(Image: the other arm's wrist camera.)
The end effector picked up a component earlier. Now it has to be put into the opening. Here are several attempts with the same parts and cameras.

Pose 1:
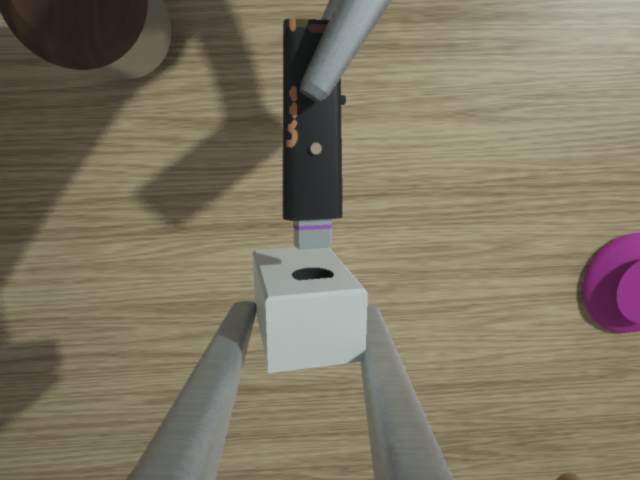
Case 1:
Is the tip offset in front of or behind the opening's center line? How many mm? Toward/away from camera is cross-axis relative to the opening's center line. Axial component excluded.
0.0 mm
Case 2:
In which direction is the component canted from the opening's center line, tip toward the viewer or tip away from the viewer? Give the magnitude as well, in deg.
0°
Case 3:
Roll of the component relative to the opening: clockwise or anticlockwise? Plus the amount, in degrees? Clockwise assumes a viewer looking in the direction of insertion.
0°
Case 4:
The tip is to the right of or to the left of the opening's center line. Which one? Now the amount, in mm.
0.0 mm
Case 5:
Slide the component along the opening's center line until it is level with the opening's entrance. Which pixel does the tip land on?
[312, 274]

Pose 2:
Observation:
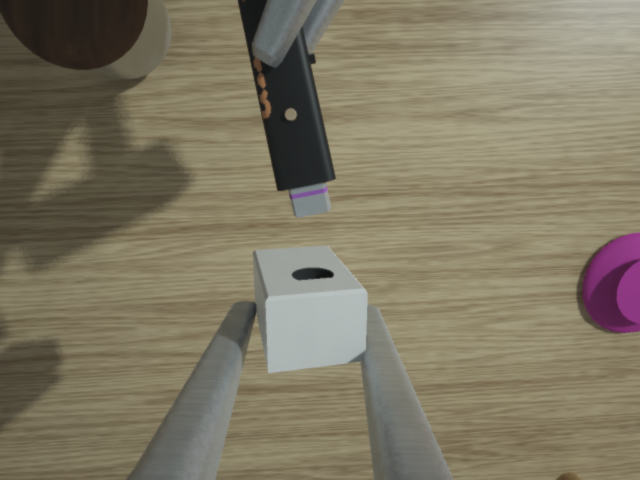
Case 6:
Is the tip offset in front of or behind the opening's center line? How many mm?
1.8 mm behind
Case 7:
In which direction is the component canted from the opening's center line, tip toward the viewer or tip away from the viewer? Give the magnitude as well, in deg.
2° away
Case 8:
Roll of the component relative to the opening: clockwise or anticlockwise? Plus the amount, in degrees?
13° clockwise
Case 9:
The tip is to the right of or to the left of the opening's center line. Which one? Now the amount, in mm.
0.0 mm
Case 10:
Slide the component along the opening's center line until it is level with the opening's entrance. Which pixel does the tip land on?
[312, 271]

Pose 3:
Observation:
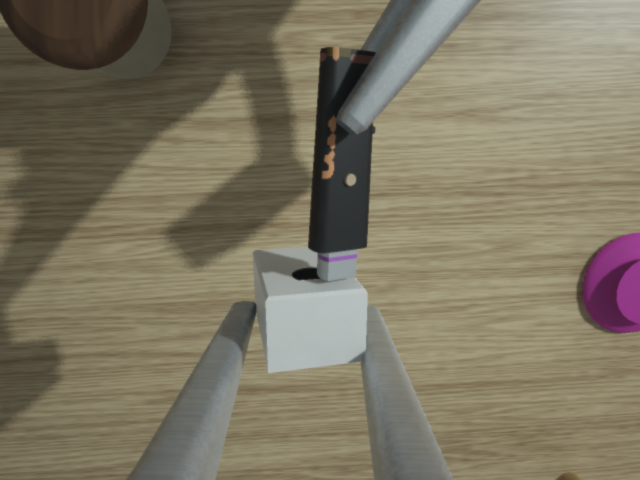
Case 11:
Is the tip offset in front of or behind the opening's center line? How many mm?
3.5 mm in front
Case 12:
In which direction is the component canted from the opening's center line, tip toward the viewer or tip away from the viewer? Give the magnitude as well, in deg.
1° away
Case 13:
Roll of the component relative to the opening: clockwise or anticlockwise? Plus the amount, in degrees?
16° anticlockwise
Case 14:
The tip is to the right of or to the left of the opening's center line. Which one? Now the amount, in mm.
5.0 mm right
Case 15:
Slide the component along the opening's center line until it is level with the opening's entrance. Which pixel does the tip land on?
[336, 280]

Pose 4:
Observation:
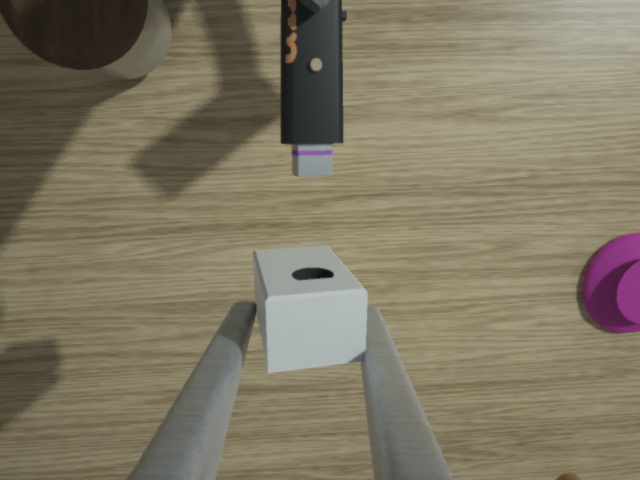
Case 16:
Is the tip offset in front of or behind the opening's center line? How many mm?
0.0 mm
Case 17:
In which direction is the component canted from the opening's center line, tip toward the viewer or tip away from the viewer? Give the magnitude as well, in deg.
0°
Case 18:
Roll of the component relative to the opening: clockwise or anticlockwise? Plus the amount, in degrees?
2° anticlockwise
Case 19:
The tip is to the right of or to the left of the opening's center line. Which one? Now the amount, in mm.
0.0 mm
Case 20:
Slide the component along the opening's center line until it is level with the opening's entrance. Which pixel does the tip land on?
[312, 274]

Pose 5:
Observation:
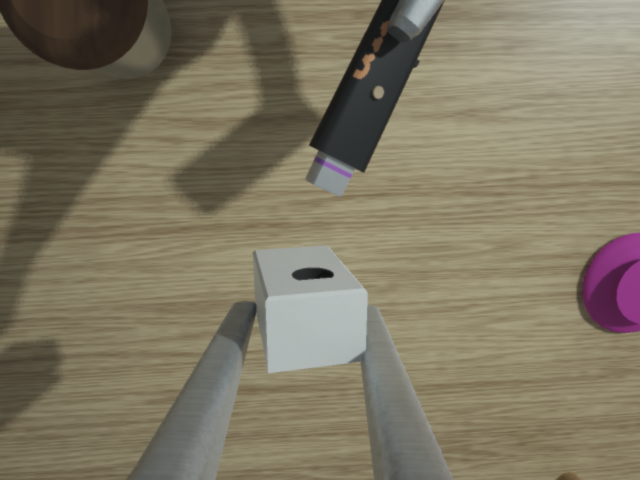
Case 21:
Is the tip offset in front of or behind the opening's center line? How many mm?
2.2 mm in front
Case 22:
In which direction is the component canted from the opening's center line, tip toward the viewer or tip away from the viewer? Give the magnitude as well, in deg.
5° toward
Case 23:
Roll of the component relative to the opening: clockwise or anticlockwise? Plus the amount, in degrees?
11° anticlockwise
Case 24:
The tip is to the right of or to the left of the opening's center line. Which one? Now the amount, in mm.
2.1 mm right
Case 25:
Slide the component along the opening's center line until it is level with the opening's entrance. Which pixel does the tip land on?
[322, 278]

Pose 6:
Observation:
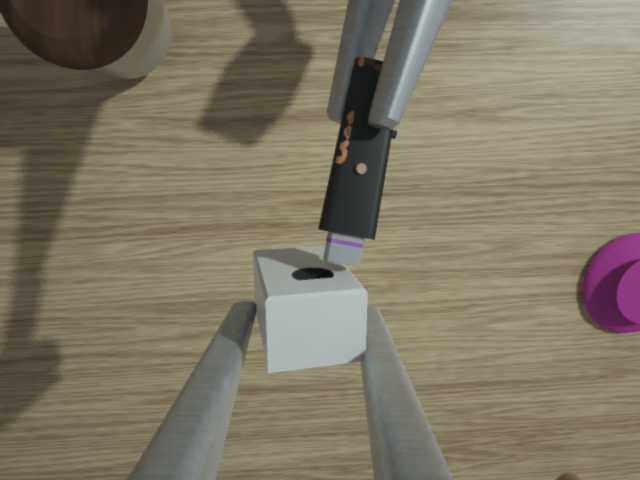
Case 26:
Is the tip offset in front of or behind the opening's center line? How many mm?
1.4 mm behind
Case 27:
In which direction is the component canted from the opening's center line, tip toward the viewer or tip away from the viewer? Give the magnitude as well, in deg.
13° toward
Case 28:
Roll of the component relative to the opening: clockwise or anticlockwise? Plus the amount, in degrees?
9° clockwise
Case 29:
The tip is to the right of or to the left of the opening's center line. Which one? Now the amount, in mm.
6.1 mm right
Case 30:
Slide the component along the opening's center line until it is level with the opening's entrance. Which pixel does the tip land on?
[340, 272]

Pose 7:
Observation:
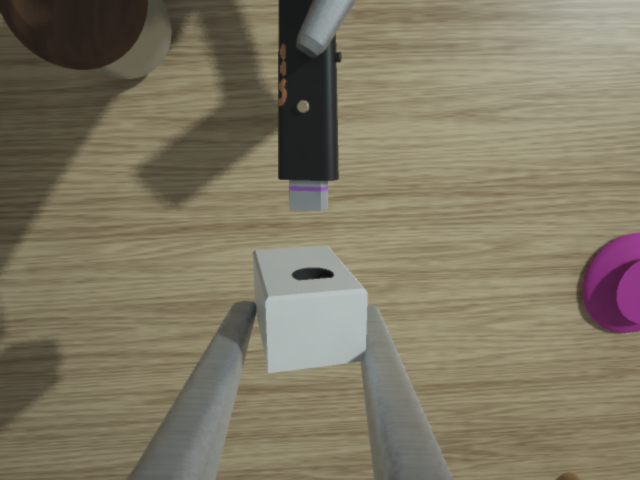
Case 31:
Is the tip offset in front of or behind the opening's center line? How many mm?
1.2 mm behind
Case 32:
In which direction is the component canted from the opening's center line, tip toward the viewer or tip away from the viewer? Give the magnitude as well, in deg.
2° toward
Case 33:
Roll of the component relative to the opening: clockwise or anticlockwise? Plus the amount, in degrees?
28° clockwise
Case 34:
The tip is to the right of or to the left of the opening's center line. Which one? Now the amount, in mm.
0.8 mm left
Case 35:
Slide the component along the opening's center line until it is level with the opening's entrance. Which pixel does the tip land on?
[309, 272]

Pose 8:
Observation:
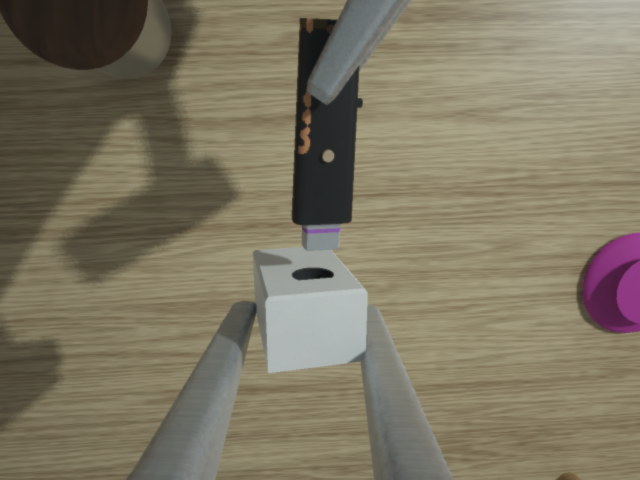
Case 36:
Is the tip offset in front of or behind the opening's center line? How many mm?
0.8 mm behind
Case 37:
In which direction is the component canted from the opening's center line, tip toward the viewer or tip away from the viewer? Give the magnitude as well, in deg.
11° away
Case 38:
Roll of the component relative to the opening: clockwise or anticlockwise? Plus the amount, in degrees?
2° clockwise
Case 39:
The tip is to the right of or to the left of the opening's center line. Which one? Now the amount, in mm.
1.6 mm right
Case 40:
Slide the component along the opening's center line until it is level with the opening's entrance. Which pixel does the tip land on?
[320, 273]
